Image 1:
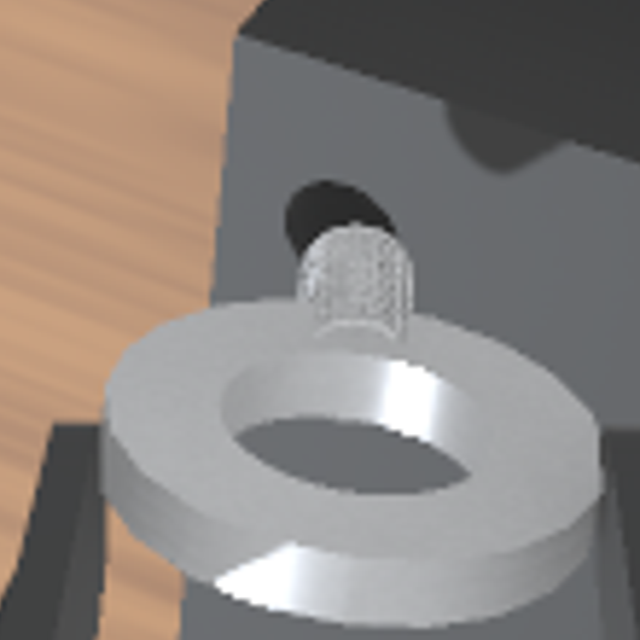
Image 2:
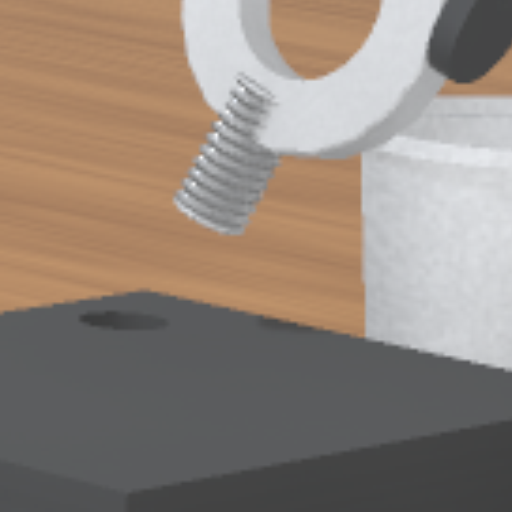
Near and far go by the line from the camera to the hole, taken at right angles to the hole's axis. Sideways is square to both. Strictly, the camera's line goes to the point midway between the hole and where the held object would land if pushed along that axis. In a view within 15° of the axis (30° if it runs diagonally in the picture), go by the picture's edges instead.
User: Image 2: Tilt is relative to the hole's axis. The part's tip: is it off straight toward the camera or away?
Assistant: Away, by 5°.

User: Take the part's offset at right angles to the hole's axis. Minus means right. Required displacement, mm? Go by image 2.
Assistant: 7 mm

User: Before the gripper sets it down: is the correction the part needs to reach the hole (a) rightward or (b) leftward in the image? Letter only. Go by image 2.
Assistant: b

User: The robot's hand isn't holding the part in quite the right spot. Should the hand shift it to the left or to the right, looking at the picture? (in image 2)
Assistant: It should shift it to the left.

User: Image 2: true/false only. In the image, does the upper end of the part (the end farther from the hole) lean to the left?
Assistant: false

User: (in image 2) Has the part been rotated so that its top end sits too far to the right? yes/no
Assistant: yes
